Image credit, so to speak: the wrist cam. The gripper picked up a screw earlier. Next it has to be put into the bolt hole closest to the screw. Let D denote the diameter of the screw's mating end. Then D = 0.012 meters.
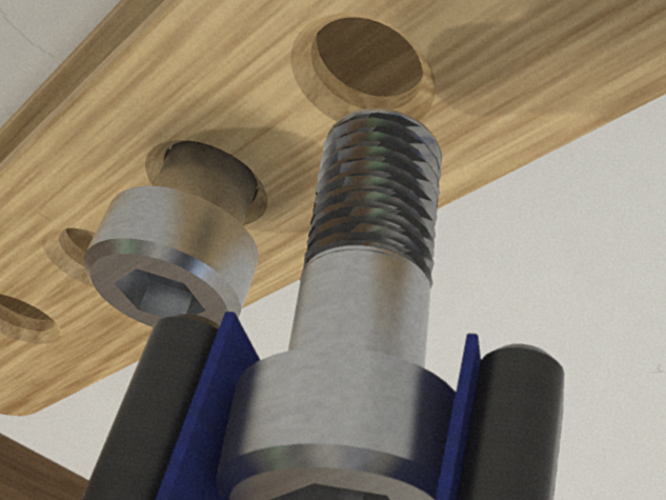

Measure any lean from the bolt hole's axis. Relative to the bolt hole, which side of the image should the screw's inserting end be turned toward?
Right

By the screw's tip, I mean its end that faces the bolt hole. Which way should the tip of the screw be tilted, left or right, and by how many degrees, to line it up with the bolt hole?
Right, 6 degrees

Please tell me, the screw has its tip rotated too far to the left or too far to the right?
Too far to the left.

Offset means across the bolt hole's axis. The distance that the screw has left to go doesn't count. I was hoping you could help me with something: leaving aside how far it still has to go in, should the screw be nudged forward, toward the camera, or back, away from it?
back

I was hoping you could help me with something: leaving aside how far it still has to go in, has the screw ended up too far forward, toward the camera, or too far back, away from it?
forward

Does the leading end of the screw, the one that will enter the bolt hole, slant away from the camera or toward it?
away

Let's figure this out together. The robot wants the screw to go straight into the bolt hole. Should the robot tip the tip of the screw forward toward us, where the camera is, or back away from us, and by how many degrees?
Forward toward us, 3 degrees.

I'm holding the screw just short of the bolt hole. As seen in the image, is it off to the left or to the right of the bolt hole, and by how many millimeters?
To the right, 4.2 mm
